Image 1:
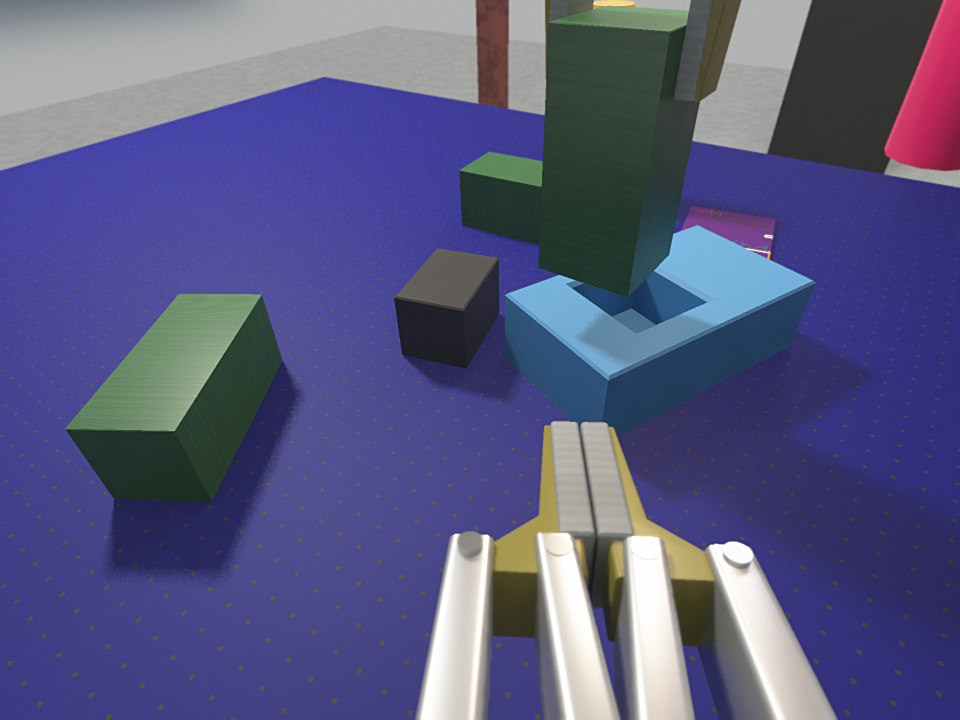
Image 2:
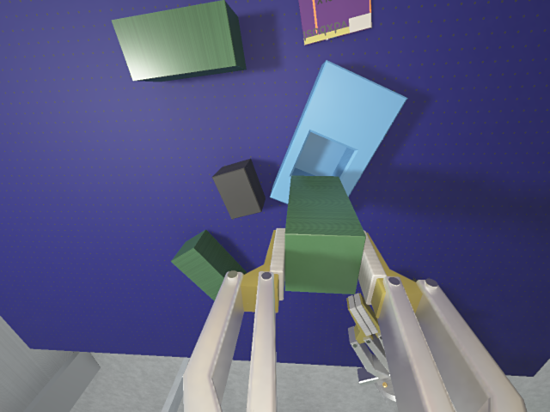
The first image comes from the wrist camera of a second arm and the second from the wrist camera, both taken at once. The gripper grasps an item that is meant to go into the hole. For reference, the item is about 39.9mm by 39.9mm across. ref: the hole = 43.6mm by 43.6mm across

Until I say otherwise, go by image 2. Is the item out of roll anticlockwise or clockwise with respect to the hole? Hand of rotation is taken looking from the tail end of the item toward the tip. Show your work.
Across its tip, its midline runs from [290, 196] to [336, 197]
Matched to the hole, that would run from [292, 188] to [333, 205]
So it's rolled about 22° anticlockwise
So: anticlockwise
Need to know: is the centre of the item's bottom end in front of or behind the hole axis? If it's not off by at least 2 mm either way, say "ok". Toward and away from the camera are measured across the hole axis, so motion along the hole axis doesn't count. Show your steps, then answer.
Image 2: tip at [313, 197], hole at [322, 163]
Image 1: tip at [604, 262], hole at [638, 291]
Let g be the gap along the axis, d the offset away from image 2's camera, and s the offset to the right in image 2
s ≈ -14.1 mm
In image 2 it looks 25.0 mm out along the axis: 0.31 g + 0.95 d + 0.1 s = 25.0
In image 1 it looks 10.1 mm out along the axis: 0.85 g - 0.52 d - 0.04 s = 10.1
Solving: g = 23.5 mm, d = 20.1 mm
So: behind
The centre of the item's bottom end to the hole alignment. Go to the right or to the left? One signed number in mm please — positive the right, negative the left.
+14.1
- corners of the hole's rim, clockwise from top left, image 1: [571, 284], [640, 259], [708, 298], [636, 330]
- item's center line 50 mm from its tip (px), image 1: [619, 139]
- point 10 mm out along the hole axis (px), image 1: [641, 272]
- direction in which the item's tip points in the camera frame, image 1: [0.03, 0.78, 0.62]
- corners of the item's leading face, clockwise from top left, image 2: [291, 175], [338, 176], [334, 217], [290, 216]
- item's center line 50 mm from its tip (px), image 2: [317, 227]
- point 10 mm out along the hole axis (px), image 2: [323, 167]
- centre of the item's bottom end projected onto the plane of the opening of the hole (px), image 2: [311, 186]
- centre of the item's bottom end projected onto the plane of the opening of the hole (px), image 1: [598, 309]
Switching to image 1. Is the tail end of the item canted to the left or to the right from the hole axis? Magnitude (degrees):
0°
